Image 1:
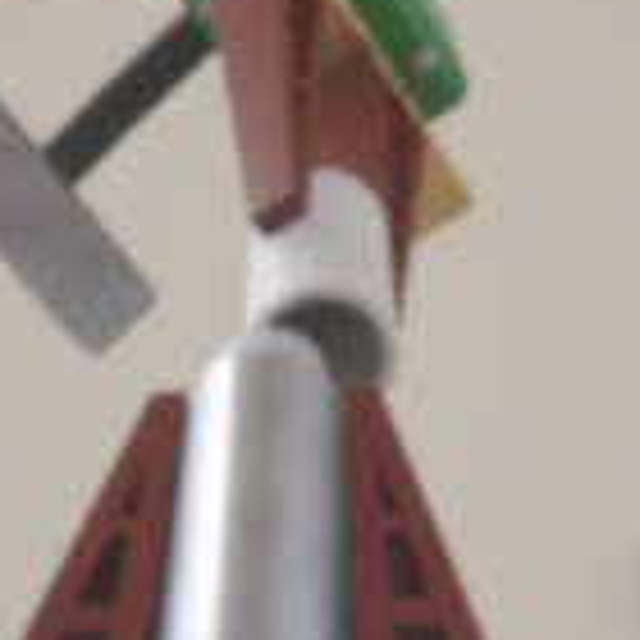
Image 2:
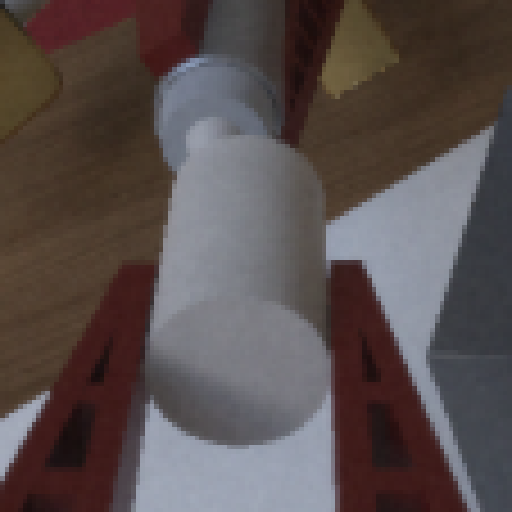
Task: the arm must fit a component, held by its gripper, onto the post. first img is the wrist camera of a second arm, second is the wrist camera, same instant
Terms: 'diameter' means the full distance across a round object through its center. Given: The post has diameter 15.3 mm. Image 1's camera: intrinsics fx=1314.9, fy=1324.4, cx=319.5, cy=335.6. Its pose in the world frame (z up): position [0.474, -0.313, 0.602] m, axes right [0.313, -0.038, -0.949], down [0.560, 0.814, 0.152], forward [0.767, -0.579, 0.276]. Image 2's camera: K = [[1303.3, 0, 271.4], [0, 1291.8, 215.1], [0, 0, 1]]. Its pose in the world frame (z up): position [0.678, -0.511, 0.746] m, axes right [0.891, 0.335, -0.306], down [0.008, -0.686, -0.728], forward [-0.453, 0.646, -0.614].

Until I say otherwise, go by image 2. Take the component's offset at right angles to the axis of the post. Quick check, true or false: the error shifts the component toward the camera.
False

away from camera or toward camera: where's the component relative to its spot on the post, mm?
away from camera, 4.3 mm

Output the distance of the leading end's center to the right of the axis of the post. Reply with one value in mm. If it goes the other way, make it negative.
4.8

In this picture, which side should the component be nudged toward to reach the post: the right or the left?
It should be nudged toward the left.
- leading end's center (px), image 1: (321, 356)
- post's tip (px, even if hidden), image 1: (270, 355)
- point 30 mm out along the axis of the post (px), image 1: (275, 247)
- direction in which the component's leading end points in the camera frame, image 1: [0.01, 0.50, -0.87]
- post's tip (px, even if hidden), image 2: (212, 162)
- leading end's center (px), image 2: (247, 201)
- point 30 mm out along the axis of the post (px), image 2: (198, 293)
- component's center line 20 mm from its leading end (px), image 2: (242, 287)
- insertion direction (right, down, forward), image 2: [0.01, -0.50, 0.87]
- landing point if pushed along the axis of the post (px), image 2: (248, 195)
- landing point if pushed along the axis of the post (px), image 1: (321, 362)
